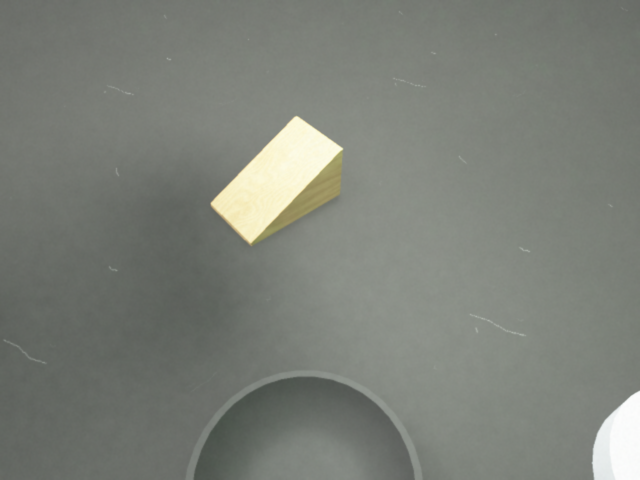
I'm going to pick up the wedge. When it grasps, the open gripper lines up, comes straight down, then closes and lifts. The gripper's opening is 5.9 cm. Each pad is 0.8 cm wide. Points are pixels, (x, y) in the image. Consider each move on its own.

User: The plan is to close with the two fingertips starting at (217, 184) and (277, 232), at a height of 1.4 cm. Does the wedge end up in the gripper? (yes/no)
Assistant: no

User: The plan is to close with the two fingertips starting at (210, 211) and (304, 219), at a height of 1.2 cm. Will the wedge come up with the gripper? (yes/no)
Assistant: no

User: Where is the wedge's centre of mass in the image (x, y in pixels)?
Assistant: (288, 178)
